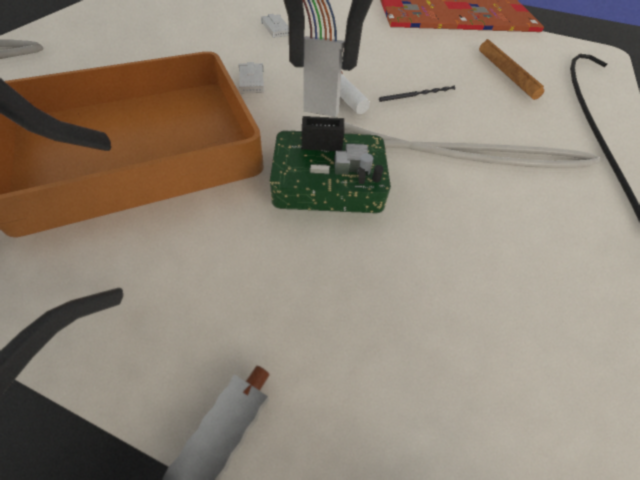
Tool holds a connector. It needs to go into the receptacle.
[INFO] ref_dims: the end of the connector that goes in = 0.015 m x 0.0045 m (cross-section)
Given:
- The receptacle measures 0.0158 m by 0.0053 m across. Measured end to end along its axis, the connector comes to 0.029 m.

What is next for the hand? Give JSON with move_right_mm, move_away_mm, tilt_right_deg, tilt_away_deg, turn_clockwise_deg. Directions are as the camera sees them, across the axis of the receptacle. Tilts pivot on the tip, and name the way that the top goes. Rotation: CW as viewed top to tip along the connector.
{"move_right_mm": 1.3, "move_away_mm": 4.0, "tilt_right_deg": 1, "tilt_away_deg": -12, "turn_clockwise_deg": -19}
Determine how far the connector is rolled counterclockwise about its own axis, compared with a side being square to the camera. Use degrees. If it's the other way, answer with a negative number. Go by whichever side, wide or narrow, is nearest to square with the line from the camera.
-19
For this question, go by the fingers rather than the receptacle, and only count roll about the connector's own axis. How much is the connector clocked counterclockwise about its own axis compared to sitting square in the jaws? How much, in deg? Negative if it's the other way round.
-19
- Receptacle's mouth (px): (323, 122)
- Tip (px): (321, 112)
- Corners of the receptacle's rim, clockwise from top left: (306, 118), (339, 119), (340, 126), (306, 124)
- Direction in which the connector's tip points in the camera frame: [-0.03, 0.75, 0.66]
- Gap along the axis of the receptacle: 7.6 mm
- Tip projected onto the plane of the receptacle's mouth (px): (320, 127)
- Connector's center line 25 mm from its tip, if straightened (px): (324, 55)
